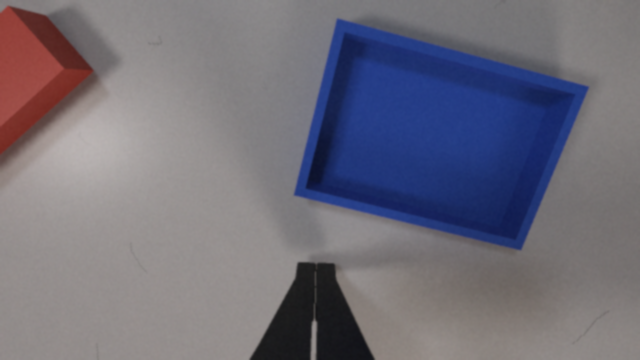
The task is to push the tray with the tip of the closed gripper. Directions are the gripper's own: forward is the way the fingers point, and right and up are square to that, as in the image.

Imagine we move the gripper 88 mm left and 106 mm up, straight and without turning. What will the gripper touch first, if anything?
Nothing

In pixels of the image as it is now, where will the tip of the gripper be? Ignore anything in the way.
(103, 21)

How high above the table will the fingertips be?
6 mm

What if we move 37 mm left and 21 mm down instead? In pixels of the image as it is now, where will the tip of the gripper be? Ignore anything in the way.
(238, 306)

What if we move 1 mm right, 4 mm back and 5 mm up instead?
(318, 263)

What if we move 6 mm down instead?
(315, 282)
